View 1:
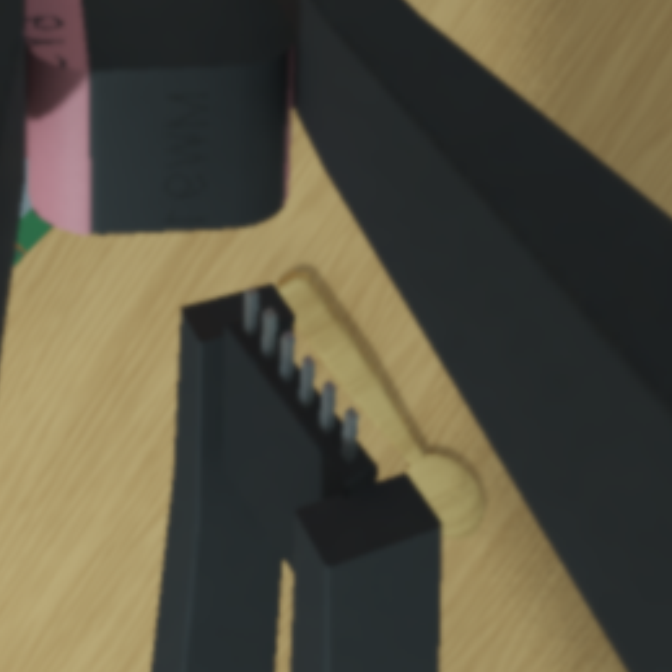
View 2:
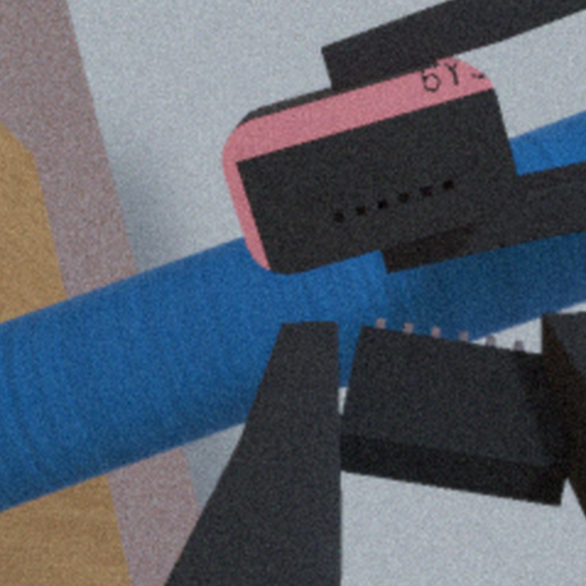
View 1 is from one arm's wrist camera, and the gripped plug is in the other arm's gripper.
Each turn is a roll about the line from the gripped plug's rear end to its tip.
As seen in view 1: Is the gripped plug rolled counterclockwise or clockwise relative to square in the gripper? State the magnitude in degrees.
Counterclockwise, 9°

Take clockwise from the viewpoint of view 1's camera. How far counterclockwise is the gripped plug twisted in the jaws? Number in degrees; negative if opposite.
9
